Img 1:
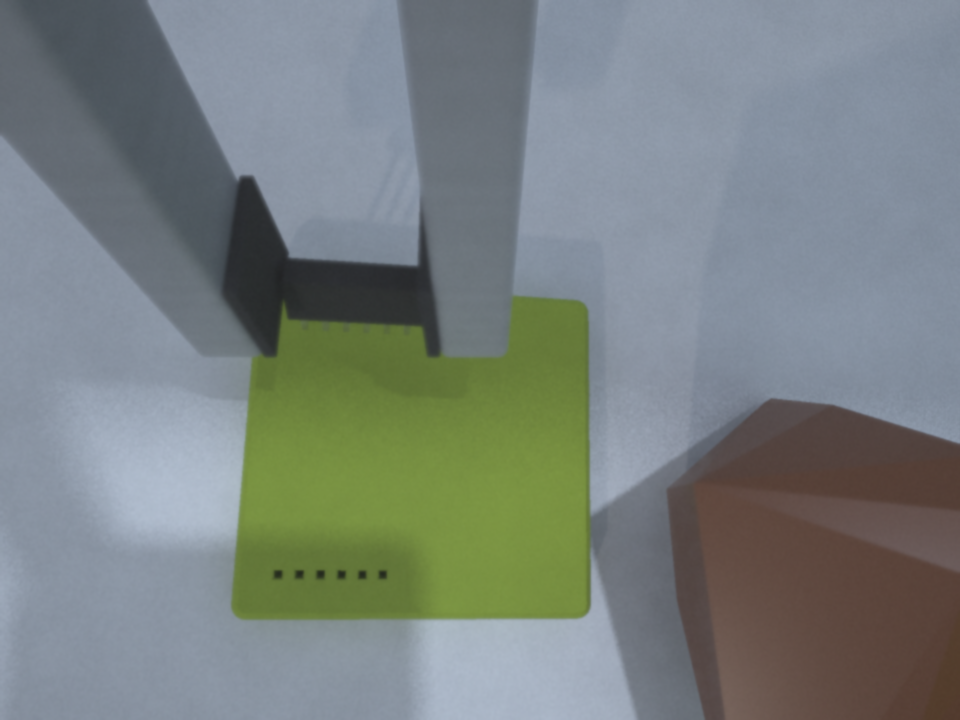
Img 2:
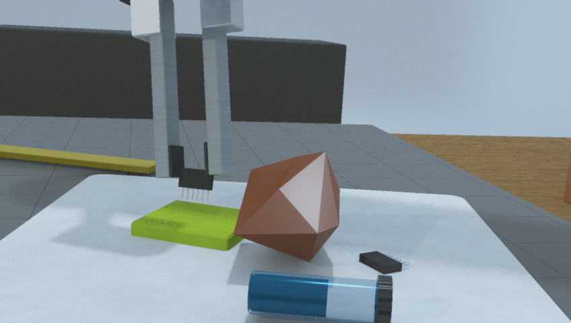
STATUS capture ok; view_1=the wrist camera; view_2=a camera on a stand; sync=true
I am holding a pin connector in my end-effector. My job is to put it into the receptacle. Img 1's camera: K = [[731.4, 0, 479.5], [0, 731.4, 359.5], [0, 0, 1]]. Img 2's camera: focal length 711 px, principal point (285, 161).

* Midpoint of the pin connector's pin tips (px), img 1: (356, 329)
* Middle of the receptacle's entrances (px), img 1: (331, 574)
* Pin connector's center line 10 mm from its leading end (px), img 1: (356, 303)
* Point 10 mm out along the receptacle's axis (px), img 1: (329, 580)
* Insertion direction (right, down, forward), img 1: [-0.17, 0.19, 0.97]
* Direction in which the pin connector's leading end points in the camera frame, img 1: [-0.15, 0.40, 0.91]
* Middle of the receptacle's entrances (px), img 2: (160, 222)
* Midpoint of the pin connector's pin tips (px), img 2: (194, 199)
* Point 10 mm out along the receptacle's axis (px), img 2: (160, 206)
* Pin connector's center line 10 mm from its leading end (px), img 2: (195, 183)
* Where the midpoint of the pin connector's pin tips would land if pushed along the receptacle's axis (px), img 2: (193, 206)
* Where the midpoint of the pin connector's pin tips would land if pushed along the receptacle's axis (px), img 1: (356, 335)

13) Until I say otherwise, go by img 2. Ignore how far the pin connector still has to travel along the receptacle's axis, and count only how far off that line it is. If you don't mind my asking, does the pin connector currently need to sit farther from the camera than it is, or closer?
closer

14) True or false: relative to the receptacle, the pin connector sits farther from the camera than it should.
True

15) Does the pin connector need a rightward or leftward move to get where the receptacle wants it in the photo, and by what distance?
Leftward, 20.2 mm

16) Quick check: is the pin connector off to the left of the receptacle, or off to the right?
It's off to the right.

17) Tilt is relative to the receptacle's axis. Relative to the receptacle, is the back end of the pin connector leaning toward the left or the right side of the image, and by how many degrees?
Toward the right side, 4 degrees

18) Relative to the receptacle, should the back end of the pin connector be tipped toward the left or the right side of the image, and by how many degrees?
Toward the left side, 4 degrees

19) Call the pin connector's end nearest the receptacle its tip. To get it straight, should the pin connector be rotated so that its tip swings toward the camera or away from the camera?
Away from the camera

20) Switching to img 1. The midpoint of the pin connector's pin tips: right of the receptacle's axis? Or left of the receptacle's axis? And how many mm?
2.9 mm right

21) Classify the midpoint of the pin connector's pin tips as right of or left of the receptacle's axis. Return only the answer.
Right

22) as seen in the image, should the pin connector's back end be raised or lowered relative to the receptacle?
it should be lowered.

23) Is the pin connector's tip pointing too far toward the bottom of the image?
Yes
